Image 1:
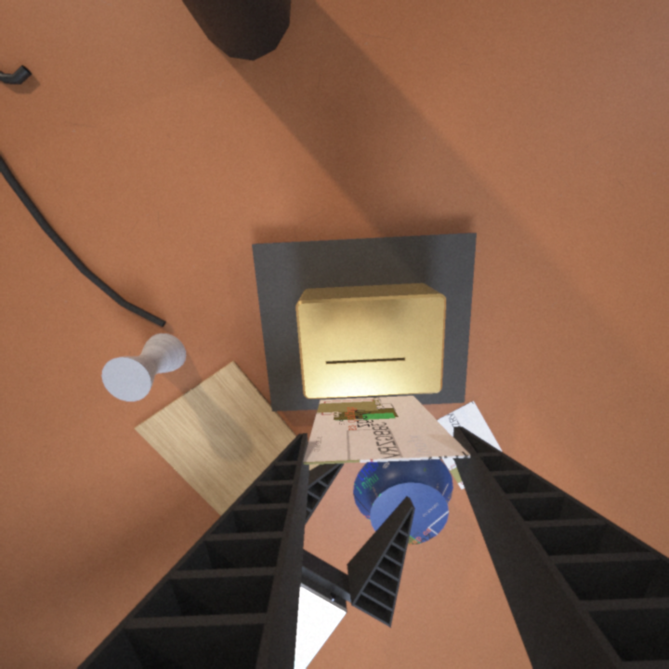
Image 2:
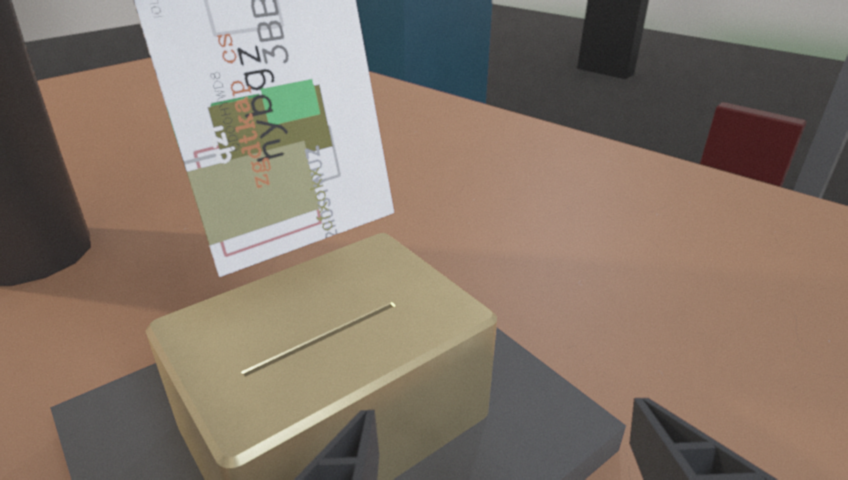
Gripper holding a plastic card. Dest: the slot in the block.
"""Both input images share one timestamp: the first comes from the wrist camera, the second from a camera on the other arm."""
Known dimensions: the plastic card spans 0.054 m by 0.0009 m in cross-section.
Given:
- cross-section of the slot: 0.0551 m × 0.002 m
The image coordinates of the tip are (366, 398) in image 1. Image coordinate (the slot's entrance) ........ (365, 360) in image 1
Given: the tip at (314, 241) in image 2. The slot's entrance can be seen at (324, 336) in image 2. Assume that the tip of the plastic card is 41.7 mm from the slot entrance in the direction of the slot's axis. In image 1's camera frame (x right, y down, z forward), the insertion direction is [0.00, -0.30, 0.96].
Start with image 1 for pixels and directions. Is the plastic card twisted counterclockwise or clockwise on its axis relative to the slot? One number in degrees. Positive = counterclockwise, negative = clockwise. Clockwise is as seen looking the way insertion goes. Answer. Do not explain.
0
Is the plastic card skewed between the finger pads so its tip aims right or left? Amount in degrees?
0 degrees
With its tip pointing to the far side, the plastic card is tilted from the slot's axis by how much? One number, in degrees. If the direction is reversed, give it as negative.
15
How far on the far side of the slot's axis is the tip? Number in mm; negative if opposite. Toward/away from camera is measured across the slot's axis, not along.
6.3
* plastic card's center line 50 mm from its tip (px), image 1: (375, 425)
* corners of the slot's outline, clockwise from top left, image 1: (326, 361), (404, 357), (404, 360), (326, 364)
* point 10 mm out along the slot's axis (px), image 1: (366, 366)
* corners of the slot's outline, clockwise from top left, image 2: (243, 371), (390, 303), (393, 306), (246, 375)
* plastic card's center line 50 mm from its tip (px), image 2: (269, 56)
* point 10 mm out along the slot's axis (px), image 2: (321, 313)
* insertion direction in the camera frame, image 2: [-0.01, 0.84, 0.54]
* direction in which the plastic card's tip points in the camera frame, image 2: [0.15, 0.92, 0.35]
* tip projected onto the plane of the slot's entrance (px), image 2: (326, 351)
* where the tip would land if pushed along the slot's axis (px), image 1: (361, 370)
